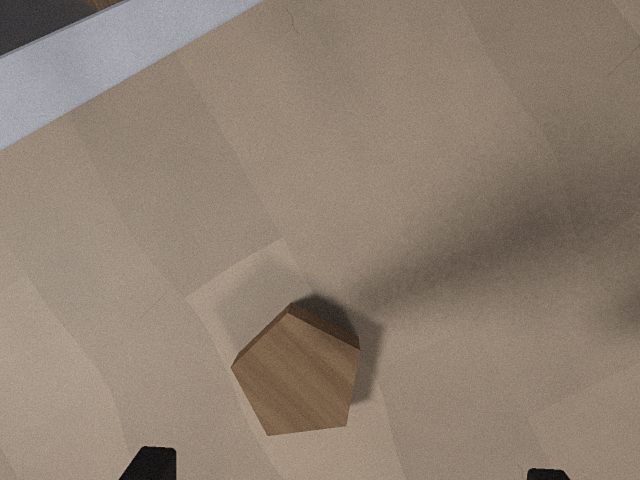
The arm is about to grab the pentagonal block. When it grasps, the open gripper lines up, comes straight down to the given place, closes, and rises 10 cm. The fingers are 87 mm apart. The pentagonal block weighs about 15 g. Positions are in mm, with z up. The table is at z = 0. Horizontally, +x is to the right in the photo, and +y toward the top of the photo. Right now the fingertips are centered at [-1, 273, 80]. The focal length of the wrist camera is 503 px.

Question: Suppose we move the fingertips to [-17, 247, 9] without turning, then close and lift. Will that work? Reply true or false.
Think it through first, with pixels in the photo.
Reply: Open fingertips: [194, 425] and [413, 437]
Their height above the table: 9 mm
Way in: clear.
The fingers overlap it by 6 mm from their tips.
They meet a corner or a slope.
That's too steep for friction to hold.
Answer: false
